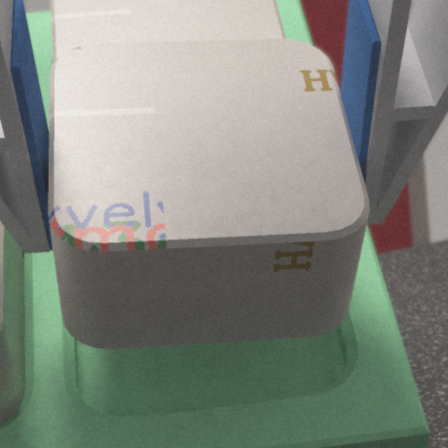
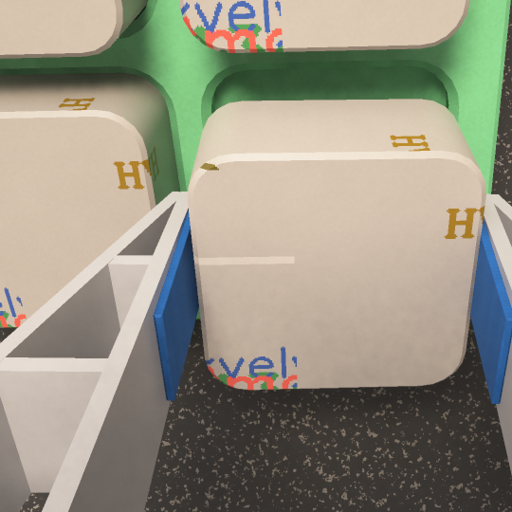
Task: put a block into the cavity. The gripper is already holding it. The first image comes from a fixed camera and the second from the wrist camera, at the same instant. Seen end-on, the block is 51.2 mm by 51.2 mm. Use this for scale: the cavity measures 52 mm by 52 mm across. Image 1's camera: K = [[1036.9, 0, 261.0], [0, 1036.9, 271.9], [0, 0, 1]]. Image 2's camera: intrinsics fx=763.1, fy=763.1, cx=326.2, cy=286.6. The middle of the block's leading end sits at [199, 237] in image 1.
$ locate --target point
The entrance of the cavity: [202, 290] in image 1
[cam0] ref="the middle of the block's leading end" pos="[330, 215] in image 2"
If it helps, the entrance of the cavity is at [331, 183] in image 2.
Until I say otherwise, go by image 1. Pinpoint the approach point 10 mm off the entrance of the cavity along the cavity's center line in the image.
[200, 257]

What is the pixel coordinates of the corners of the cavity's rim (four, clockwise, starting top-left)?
[67, 211], [306, 186], [356, 381], [76, 415]

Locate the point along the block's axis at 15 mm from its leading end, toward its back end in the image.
[201, 180]

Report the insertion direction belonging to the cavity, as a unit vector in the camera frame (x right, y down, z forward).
[-0.01, 0.65, 0.76]

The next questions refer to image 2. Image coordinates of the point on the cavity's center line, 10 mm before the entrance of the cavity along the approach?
[331, 203]

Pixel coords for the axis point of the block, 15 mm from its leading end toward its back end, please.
[334, 251]

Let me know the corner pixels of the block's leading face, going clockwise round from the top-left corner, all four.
[203, 104], [457, 101], [436, 308], [222, 312]

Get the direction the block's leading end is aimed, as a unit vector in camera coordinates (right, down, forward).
[-0.04, -0.55, 0.83]

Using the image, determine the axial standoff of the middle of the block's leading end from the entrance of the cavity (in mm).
15.7

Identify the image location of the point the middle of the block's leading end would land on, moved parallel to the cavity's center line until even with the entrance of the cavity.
[331, 183]

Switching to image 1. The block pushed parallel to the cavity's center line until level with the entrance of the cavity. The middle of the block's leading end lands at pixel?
[202, 290]

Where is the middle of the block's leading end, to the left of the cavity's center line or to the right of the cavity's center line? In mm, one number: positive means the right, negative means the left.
0.0

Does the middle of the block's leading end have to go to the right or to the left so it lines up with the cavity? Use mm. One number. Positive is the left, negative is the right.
0.0

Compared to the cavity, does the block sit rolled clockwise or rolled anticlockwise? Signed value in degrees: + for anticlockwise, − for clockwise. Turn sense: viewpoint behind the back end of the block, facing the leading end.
-1.7

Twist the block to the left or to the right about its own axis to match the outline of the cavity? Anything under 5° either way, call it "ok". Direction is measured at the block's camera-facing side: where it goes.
ok

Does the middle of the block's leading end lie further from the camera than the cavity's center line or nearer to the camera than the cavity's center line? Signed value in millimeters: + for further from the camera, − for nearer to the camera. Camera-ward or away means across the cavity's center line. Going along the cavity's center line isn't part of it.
0.0

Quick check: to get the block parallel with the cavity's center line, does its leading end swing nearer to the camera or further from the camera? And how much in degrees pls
0.1° further

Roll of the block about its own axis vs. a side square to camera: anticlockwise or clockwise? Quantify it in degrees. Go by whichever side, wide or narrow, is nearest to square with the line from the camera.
6.0° anticlockwise
